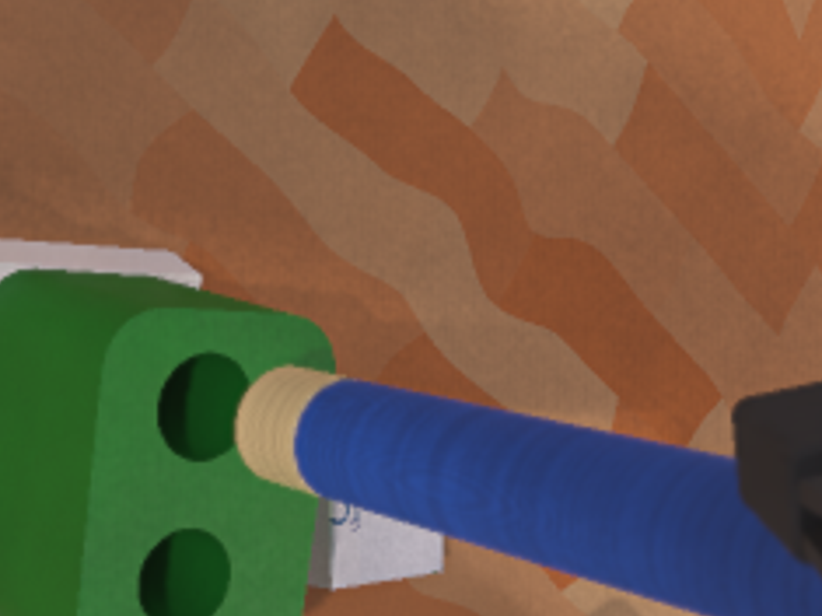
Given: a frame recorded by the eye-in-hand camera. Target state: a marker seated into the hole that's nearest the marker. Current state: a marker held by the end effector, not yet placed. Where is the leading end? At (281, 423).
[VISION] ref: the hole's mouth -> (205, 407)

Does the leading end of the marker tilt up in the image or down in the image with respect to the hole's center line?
down

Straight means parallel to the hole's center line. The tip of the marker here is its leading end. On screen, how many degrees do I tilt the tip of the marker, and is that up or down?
3.0°, up

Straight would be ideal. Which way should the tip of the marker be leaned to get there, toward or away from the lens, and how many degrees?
Toward the lens, 1.6°

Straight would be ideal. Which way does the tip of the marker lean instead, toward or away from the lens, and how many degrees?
Away from the lens, 1.6°

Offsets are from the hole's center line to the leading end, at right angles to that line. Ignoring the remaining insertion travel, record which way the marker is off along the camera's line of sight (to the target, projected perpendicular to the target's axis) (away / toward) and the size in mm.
Toward, 4.2 mm

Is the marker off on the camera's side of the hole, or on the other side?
the camera's side

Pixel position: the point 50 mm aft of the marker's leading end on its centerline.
(542, 491)

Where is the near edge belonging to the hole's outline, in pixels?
(160, 391)

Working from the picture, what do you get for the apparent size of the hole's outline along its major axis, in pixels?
111 px

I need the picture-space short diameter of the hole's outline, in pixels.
92 px

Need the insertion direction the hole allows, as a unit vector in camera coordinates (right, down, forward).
[-0.48, -0.30, 0.82]

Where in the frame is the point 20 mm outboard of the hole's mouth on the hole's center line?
(283, 437)

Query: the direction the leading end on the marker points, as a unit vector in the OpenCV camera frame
[-0.48, -0.25, 0.84]

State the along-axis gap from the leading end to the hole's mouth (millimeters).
24.4 mm

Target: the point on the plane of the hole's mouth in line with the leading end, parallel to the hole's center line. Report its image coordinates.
(184, 388)

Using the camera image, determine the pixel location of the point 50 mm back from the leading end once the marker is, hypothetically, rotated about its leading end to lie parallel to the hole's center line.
(542, 519)
